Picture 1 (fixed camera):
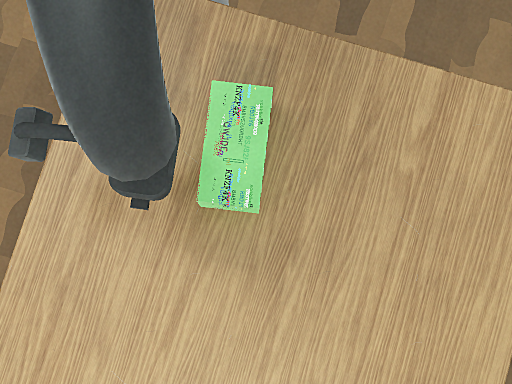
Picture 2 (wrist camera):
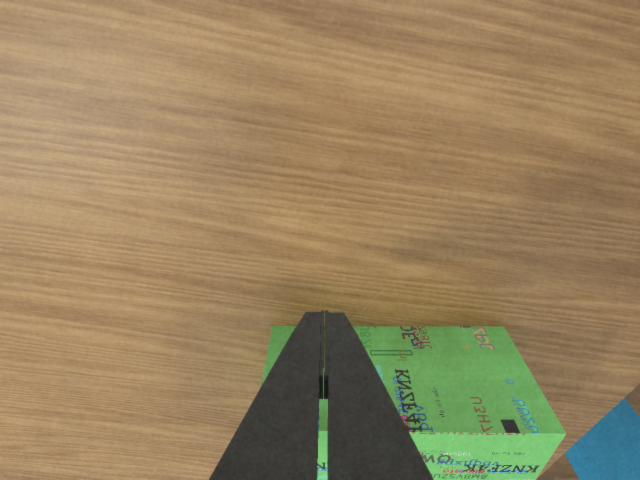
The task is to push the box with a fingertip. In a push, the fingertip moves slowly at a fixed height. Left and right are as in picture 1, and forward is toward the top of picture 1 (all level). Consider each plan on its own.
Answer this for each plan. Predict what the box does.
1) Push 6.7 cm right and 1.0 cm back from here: It slides, and turns counterclockwise by about 20° (seen from above).
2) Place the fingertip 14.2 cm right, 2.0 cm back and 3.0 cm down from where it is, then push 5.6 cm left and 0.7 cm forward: It slides, and turns clockwise by about 20° (seen from above).
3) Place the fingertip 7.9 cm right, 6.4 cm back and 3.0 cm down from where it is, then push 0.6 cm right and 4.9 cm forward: It slides along with almost no turn.
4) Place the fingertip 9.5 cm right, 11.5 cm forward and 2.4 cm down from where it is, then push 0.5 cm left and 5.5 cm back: It slides along with almost no turn.
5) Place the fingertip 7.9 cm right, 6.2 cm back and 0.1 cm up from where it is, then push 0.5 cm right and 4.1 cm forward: It slides along with almost no turn.
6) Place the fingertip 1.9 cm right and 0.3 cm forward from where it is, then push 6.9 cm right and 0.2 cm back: It slides, and turns counterclockwise by about 25° (seen from above).
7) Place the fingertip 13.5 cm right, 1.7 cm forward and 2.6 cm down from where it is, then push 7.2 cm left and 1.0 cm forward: It slides along with almost no turn.
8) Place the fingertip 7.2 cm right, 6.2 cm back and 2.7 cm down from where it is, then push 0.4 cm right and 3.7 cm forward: It slides along with almost no turn.
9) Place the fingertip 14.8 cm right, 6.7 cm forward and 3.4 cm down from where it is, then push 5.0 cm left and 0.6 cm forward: It slides, and turns counterclockwise by about 20° (seen from above).
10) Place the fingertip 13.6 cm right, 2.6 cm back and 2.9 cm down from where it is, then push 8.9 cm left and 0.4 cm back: It slides, and turns clockwise by about 45° (seen from above).
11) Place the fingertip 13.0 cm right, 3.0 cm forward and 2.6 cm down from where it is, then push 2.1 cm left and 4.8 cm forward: It slides, and turns counterclockwise by about 15° (seen from above).
